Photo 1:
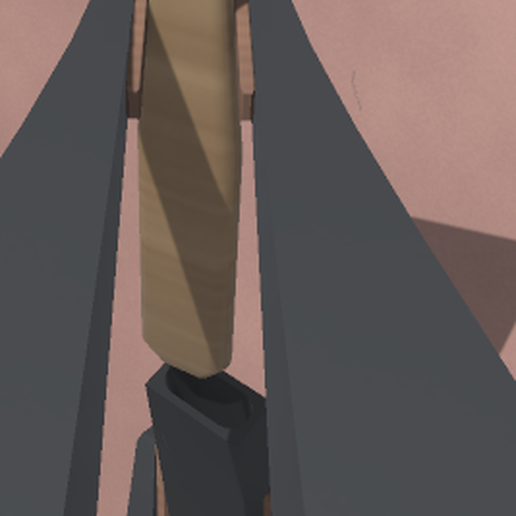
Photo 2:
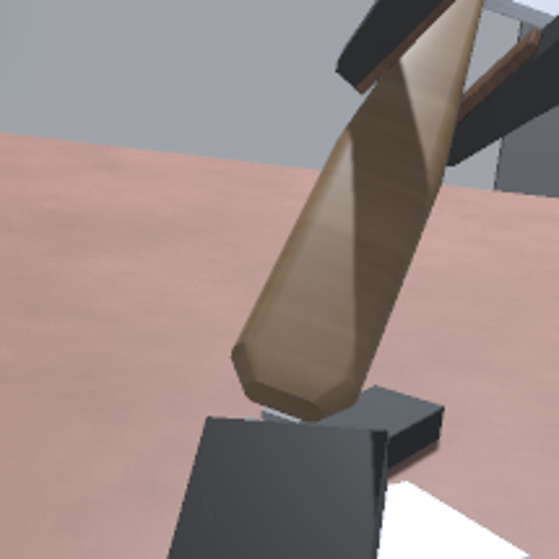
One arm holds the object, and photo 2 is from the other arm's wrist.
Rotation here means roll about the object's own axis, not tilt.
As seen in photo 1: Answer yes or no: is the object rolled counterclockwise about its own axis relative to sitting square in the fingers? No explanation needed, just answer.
no

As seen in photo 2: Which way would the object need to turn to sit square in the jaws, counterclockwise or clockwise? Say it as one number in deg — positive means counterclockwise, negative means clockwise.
-25

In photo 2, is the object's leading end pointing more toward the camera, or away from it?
toward

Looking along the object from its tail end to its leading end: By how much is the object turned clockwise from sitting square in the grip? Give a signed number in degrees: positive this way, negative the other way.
+25
